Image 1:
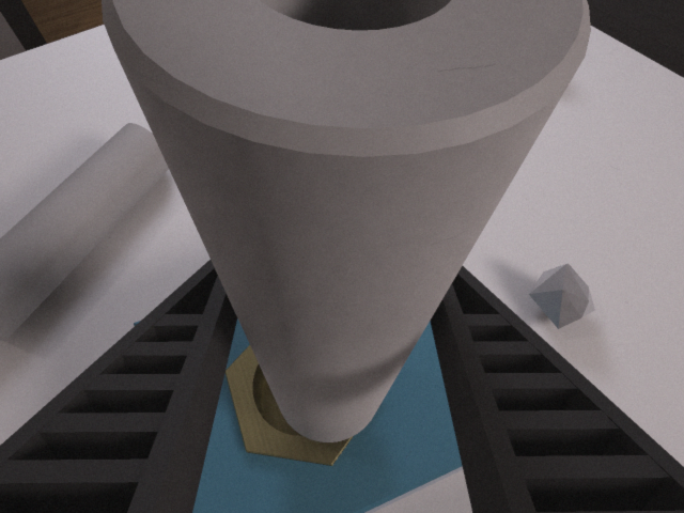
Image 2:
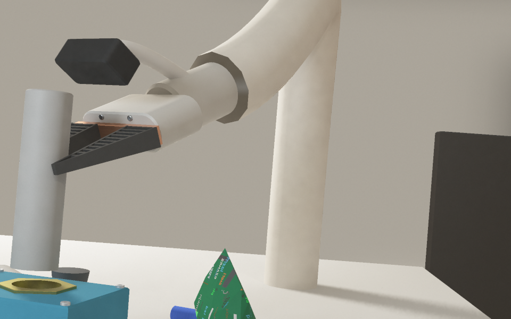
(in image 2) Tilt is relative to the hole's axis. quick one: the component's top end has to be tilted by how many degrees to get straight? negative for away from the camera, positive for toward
+2°
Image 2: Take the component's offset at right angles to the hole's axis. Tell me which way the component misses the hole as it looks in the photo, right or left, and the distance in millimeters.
Left, 2.5 millimeters
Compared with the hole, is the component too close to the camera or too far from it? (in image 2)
Too far
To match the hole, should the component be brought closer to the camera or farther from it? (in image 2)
Closer
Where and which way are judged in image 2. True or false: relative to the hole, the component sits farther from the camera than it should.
True
